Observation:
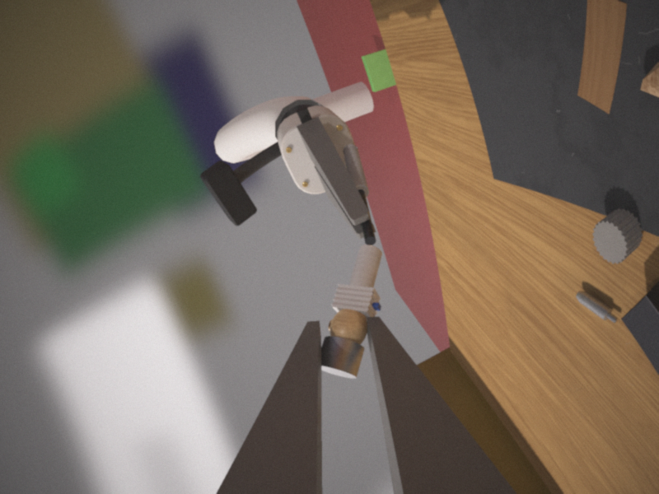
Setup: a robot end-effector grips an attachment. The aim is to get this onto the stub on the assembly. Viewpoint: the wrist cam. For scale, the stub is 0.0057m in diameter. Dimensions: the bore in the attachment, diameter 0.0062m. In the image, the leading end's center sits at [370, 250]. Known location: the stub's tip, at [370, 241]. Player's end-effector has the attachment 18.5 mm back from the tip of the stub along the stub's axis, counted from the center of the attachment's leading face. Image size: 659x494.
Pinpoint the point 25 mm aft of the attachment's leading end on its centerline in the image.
[356, 302]
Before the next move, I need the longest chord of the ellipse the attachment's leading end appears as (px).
23
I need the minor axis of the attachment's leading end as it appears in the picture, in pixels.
11
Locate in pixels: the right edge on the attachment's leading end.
[382, 252]
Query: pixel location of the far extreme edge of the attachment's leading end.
[373, 256]
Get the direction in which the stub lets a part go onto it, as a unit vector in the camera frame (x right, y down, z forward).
[-0.05, -0.65, 0.76]
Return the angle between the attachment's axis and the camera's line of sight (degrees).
61
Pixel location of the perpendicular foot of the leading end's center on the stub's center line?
[375, 266]
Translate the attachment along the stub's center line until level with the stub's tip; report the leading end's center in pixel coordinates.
[365, 225]
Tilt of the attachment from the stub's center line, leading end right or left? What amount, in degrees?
23° right
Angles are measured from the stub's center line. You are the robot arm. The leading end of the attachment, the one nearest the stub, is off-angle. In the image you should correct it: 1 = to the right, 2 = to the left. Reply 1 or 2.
2
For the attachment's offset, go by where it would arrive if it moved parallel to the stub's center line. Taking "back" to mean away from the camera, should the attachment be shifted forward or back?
back
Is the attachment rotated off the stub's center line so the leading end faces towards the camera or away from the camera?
towards
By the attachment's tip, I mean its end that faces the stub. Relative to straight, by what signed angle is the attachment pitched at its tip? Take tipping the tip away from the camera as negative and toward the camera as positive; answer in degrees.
+16°
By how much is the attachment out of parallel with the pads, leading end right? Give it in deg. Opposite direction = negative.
+20
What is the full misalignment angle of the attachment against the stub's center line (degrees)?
28
